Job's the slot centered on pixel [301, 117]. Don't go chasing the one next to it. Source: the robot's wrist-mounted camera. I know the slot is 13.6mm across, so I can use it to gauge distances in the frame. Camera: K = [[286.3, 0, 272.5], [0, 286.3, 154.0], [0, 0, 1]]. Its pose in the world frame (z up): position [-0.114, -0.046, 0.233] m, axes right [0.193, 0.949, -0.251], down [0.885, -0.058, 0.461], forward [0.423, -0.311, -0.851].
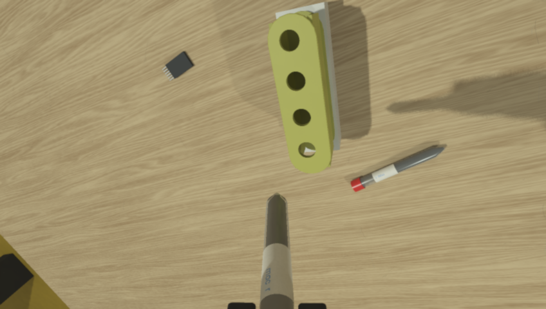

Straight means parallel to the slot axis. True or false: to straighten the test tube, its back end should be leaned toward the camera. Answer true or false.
false
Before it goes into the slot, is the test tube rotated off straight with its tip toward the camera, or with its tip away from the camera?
It's rotated with its tip away from the camera.
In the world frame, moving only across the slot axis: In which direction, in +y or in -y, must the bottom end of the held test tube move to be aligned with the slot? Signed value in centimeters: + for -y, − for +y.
-0.23
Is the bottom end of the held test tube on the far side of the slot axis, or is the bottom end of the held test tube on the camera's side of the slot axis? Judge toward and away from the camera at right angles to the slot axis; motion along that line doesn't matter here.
Far side
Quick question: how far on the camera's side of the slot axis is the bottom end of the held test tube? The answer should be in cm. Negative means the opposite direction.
-1.31
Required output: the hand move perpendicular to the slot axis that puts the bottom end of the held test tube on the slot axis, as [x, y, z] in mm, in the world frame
[-13.9, 2.3, 0.0]
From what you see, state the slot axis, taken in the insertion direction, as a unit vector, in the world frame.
[0.00, 0.00, -1.00]
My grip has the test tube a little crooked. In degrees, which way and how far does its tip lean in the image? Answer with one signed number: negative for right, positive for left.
11°
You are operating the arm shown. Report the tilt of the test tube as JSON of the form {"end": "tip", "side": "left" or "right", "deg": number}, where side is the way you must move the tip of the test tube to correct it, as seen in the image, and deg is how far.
{"end": "tip", "side": "right", "deg": 11}
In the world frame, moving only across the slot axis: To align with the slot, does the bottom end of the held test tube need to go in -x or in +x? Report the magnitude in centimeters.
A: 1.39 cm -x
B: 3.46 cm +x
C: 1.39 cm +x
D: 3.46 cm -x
A
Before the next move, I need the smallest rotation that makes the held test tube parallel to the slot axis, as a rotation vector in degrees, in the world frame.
[15, 4, 0]
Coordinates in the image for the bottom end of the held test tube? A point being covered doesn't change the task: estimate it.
x=276, y=194
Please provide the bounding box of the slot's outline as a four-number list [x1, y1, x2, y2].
[292, 108, 310, 126]
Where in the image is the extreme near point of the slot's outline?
x=305, y=109
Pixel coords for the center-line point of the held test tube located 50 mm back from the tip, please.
x=276, y=263
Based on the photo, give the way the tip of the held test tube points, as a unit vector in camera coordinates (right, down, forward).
[0.01, -0.36, 0.93]
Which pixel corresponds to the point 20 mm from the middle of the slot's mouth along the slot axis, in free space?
x=296, y=128
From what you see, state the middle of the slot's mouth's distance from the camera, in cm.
21.2 cm
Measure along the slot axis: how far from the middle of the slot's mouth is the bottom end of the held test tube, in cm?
7.75 cm
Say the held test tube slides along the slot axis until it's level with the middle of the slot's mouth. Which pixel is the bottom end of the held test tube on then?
x=301, y=135
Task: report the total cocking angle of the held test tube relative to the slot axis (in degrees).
15 degrees
